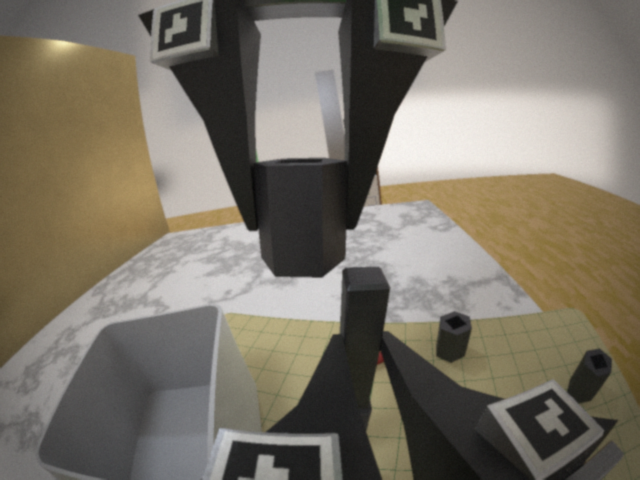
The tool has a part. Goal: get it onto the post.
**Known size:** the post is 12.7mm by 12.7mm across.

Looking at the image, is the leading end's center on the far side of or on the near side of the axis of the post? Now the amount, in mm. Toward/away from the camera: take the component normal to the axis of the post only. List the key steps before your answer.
Leading end at (302, 259), post at (365, 274)
Gap along the axis ≈ 0.1 mm
Pushed straight on, it lands at (302, 259)
Its miss has a component of 14.5 px to the far side
Scale that way ≈ 1.51 px/mm
Offset = 14.5 / 1.51 = 9.6 mm
Answer: far side, 9.6 mm

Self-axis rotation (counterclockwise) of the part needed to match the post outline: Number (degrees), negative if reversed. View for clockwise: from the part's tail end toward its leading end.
4

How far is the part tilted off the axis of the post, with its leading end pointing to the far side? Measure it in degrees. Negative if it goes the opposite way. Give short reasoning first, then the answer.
If it were straight, the part would be seen about 64° from end-on
It's seen about 64° from end-on
Its tail end leans 64 - 64 = 0°
Answer: 0

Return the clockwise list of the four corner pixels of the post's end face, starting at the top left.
(345, 267), (378, 266), (387, 283), (349, 285)

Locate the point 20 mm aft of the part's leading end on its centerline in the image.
(300, 199)

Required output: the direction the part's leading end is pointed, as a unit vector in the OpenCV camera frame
[0.02, 0.94, 0.35]

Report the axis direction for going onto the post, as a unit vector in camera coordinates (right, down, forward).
[0.02, 0.94, 0.35]

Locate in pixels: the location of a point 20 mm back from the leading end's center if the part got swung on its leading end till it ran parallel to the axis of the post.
(300, 199)
